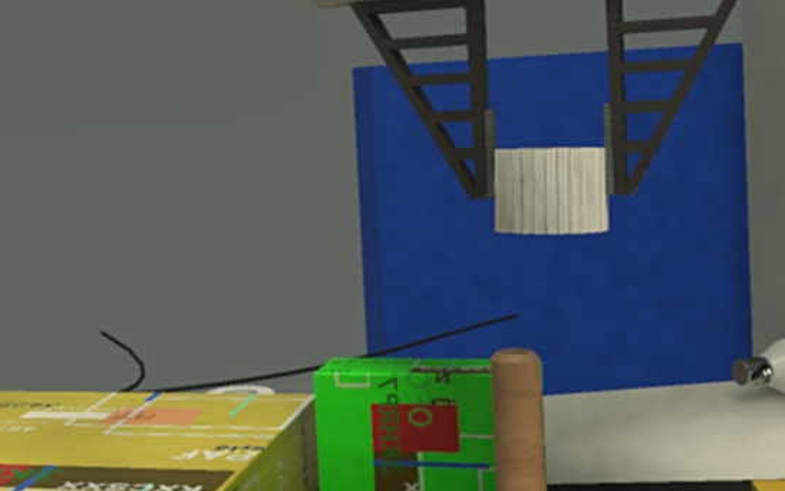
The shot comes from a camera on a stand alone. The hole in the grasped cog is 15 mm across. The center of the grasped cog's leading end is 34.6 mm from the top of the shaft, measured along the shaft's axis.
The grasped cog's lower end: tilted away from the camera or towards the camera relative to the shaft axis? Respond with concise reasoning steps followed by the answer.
If it were straight, the grasped cog would be seen about 84° from end-on
It's seen about 86° from end-on
Its back end leans 86 - 84 = 2° away from the camera, so its lower end points towards the camera
Final answer: Towards
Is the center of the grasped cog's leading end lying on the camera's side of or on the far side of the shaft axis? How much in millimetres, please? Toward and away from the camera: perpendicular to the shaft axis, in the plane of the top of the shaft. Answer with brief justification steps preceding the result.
Lower end at (550, 230), shaft at (514, 351)
Gap along the axis ≈ 34.6 mm
Pushed straight on, it lands at (556, 357)
Its miss has a component of 7.1 px towards the camera
Scale that way ≈ 0.69 px/mm
Offset = 7.1 / 0.69 = 10.3 mm
Final answer: Camera's side, 10.3 mm
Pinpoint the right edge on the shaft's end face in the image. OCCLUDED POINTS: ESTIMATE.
(531, 351)
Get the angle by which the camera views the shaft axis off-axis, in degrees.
79 degrees
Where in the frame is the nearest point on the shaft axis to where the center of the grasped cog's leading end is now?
(509, 227)
